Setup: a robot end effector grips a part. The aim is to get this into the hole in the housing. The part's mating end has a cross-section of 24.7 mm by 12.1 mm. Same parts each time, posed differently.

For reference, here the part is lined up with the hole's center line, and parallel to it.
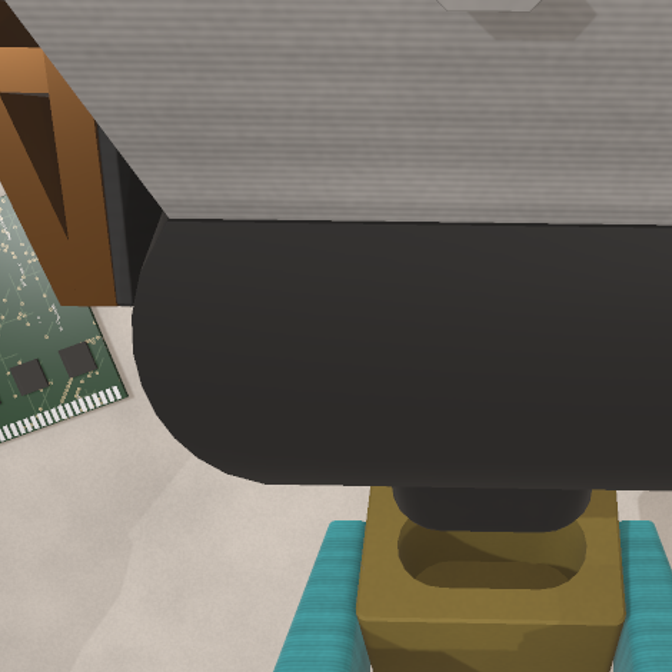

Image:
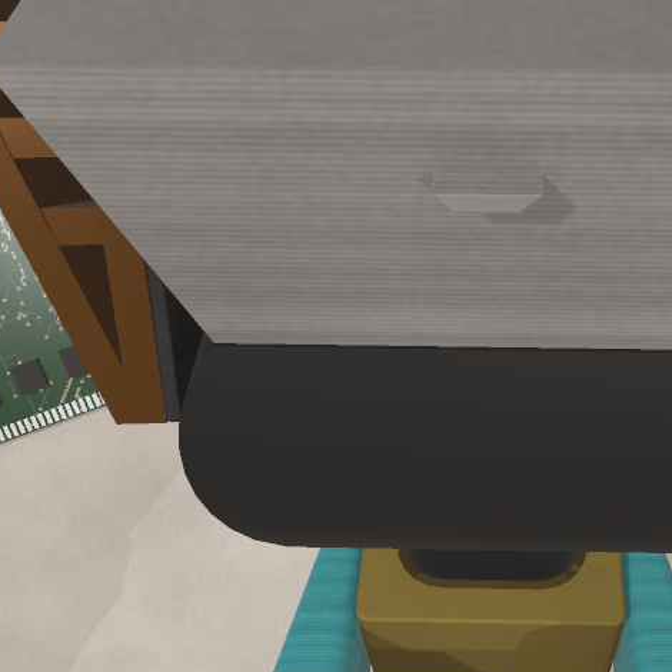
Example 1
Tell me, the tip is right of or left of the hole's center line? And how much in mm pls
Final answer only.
0.1 mm left
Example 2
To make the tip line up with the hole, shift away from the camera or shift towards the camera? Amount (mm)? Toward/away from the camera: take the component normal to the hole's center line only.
0.2 mm towards
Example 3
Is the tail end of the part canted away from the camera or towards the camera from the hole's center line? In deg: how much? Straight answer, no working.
0°
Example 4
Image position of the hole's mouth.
(492, 544)
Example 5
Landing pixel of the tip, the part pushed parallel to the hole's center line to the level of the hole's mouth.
(491, 543)
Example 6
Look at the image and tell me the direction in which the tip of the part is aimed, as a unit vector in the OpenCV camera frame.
[0.00, 0.60, 0.80]
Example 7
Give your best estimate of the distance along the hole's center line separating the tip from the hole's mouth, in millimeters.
0.2

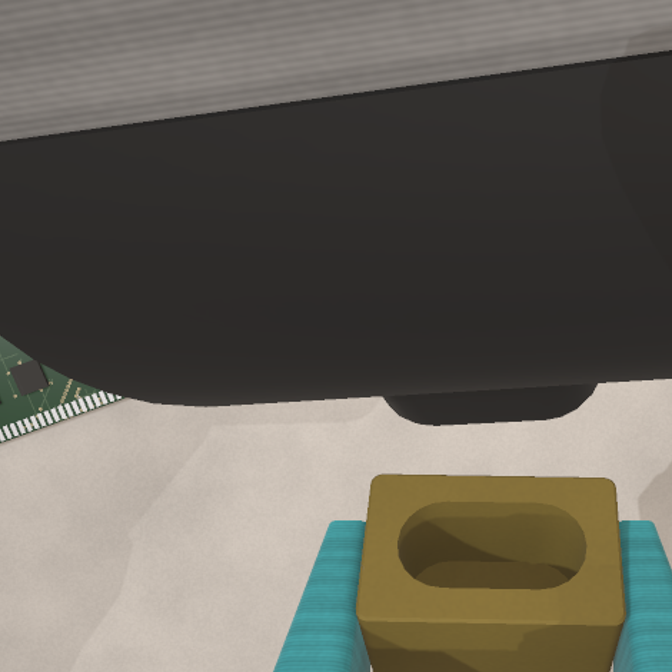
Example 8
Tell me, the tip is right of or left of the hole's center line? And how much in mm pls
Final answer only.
0.0 mm
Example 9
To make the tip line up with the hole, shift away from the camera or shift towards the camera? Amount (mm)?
3.4 mm towards
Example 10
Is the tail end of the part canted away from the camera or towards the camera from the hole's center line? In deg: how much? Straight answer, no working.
12° towards
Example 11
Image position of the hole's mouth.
(492, 544)
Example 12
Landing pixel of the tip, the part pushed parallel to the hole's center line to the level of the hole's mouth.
(491, 522)
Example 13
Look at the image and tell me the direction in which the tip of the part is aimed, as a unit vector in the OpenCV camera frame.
[0.21, 0.42, 0.88]
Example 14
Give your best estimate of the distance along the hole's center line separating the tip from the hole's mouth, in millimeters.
32.2

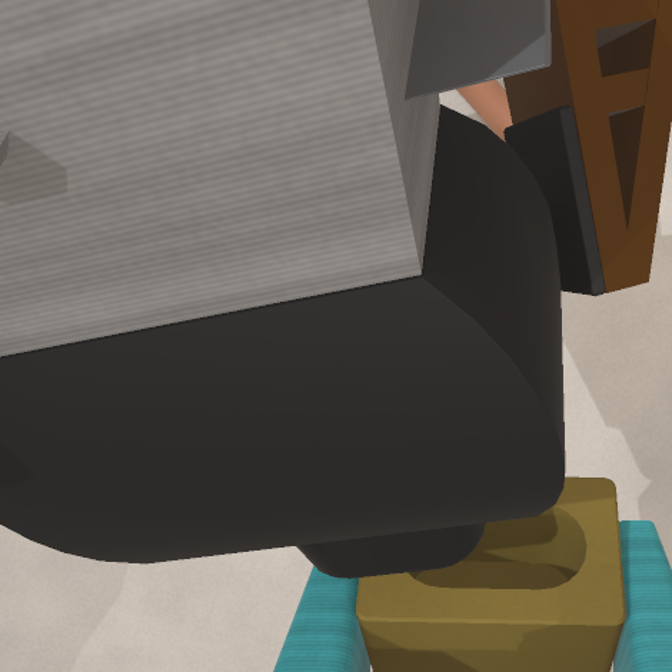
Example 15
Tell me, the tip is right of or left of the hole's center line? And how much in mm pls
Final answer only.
12.4 mm left
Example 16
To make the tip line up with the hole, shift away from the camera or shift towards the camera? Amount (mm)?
0.5 mm away
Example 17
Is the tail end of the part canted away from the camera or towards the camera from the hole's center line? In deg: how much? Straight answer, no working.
2° away
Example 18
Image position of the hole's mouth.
(492, 544)
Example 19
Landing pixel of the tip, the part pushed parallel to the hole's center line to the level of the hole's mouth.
(402, 555)
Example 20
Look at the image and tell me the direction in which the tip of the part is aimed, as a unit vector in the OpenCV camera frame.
[0.28, 0.59, 0.76]
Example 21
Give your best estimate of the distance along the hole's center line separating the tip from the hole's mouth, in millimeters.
5.8

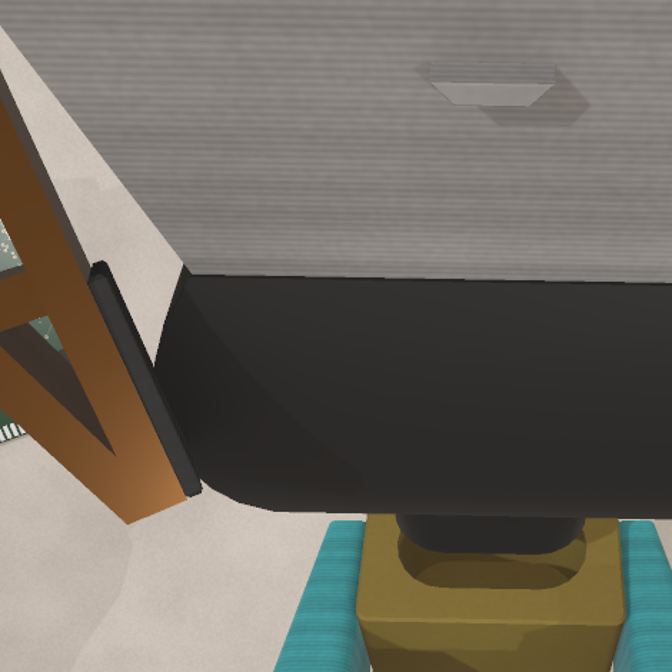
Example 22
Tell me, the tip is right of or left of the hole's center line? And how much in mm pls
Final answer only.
0.2 mm left
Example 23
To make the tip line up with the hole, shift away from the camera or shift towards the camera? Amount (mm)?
0.1 mm towards
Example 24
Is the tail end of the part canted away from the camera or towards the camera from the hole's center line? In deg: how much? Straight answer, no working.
0°
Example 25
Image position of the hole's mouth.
(492, 544)
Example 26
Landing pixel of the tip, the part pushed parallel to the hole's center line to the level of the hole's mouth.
(490, 543)
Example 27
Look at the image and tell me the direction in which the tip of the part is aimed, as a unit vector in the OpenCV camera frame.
[-0.01, 0.61, 0.79]
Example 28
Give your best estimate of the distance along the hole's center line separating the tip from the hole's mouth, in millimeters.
7.7

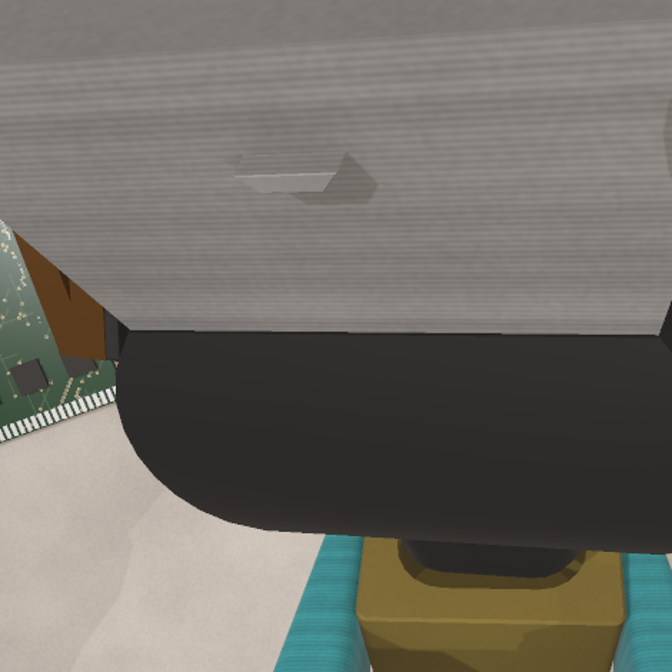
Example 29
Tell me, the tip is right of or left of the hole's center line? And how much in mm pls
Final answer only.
0.1 mm right
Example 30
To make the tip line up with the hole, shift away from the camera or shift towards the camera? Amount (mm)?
0.0 mm
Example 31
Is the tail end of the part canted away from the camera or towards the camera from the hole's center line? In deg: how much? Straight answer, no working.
1° away
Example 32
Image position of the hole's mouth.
(492, 544)
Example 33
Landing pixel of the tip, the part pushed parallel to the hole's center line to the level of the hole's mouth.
(493, 544)
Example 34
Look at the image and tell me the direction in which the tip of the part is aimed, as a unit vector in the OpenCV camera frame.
[0.15, 0.61, 0.78]
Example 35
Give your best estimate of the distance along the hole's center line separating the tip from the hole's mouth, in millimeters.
2.0

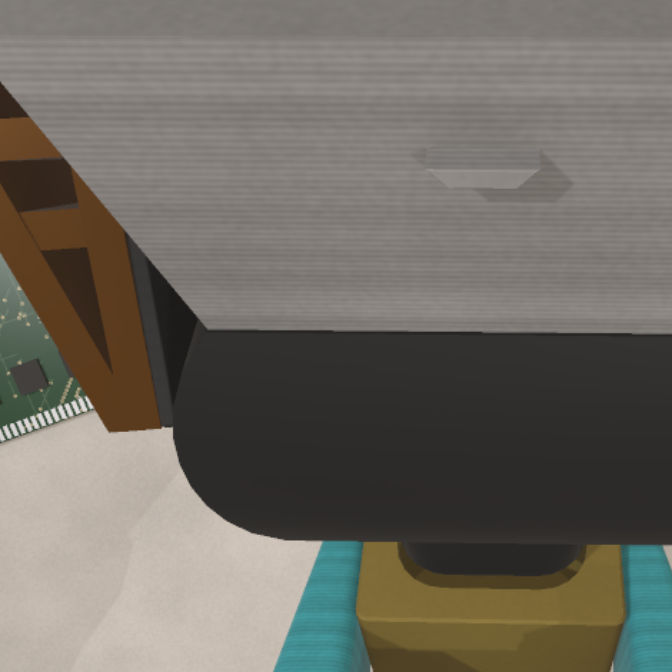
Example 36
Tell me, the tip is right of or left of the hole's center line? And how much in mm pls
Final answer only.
0.1 mm right
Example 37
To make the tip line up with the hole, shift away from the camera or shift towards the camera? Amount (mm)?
0.0 mm
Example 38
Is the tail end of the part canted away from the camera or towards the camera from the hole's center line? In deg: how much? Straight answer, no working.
0°
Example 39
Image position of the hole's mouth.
(492, 544)
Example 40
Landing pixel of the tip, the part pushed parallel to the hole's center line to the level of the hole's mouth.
(492, 543)
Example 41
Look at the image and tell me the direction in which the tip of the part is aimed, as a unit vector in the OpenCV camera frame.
[0.01, 0.61, 0.79]
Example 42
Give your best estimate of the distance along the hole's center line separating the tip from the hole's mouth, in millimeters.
1.9

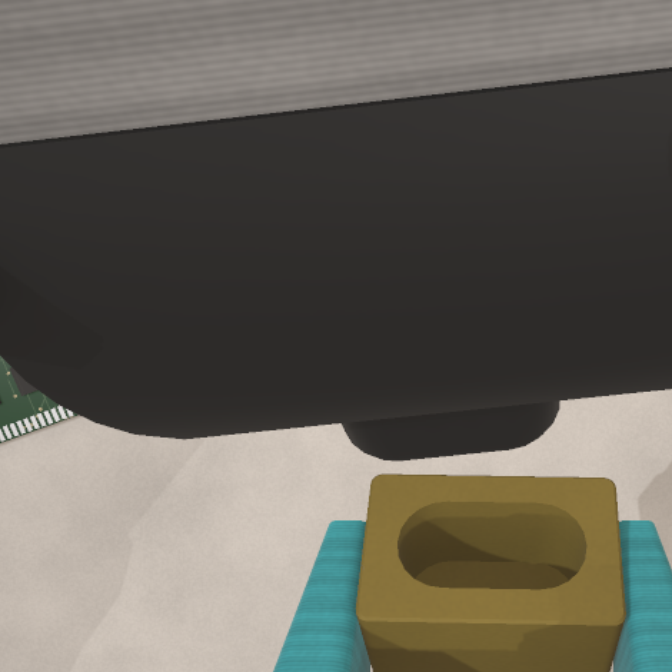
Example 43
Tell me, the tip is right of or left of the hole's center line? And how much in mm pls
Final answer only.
4.5 mm left
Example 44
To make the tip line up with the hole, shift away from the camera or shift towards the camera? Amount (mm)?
2.1 mm towards
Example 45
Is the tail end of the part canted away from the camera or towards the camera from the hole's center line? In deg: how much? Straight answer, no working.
7° towards
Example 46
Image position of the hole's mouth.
(492, 544)
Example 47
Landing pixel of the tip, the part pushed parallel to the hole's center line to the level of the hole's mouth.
(459, 531)
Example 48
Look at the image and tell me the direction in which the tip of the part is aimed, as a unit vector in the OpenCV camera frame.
[0.08, 0.50, 0.86]
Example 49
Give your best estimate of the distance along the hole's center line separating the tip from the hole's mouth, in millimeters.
27.6
